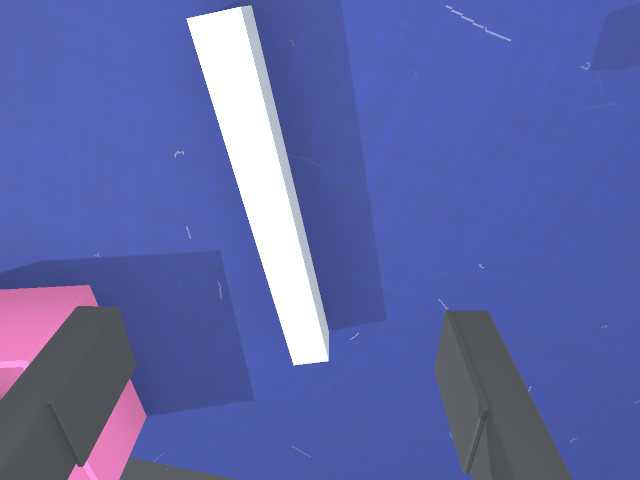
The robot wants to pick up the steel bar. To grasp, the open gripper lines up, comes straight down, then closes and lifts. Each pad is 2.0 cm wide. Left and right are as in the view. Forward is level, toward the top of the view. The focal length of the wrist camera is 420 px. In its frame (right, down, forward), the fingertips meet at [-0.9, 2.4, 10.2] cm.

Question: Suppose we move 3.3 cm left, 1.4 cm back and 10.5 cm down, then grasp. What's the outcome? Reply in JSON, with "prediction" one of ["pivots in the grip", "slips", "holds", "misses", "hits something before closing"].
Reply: {"prediction": "holds"}

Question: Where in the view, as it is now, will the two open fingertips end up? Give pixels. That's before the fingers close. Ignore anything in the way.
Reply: [158, 203] and [316, 205]

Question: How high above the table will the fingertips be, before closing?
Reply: 0.8 cm

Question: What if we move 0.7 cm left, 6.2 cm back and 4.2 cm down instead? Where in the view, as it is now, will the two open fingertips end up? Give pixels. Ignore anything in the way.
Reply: [189, 378] and [376, 381]
